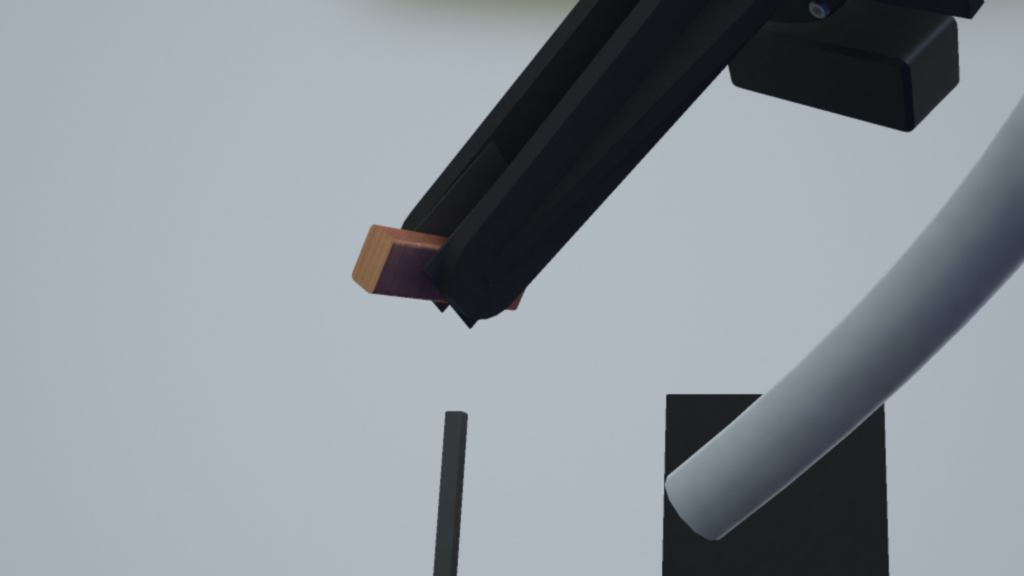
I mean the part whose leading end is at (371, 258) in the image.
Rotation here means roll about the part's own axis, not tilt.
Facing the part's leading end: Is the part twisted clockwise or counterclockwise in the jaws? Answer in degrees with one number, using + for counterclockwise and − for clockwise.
-7
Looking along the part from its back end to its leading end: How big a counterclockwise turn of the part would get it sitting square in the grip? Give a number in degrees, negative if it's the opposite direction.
-7
